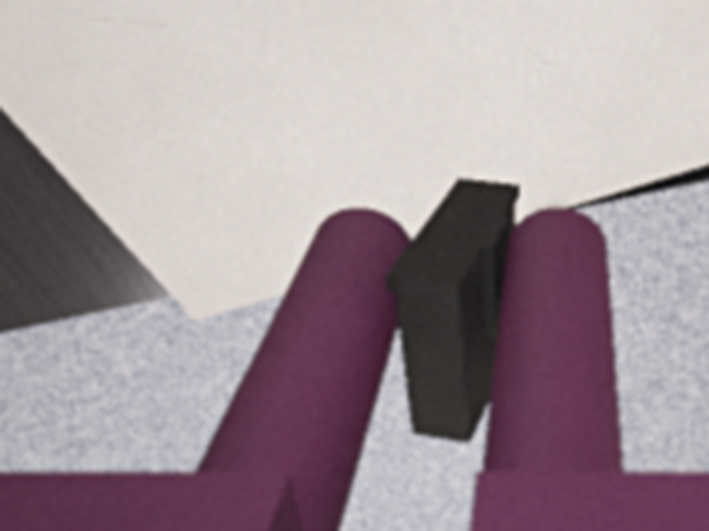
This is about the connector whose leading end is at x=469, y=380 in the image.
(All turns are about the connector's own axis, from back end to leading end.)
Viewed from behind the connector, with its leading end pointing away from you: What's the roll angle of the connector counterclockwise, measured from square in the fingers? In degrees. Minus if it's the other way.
-13
